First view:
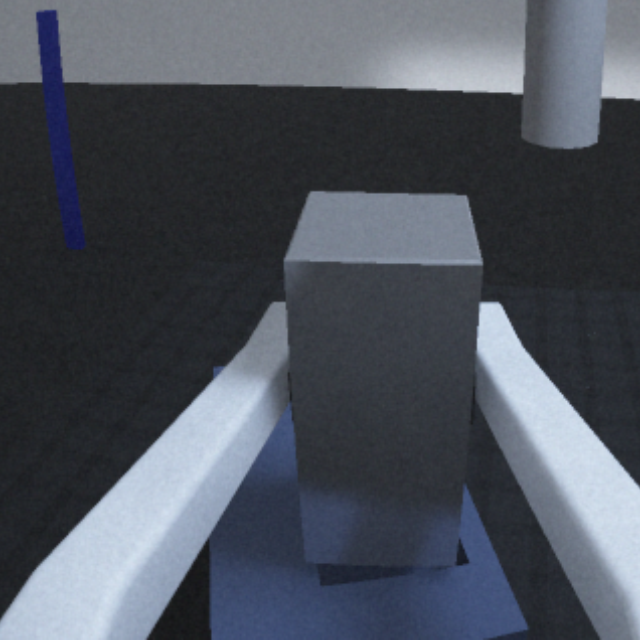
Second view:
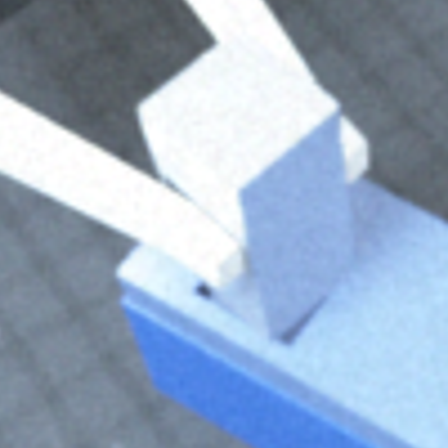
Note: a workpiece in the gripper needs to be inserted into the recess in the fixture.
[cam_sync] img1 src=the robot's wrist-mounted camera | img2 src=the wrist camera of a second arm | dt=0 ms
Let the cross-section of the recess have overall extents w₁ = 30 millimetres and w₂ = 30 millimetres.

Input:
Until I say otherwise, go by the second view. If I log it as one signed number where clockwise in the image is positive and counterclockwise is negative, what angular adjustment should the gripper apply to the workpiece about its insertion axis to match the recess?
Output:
-12°
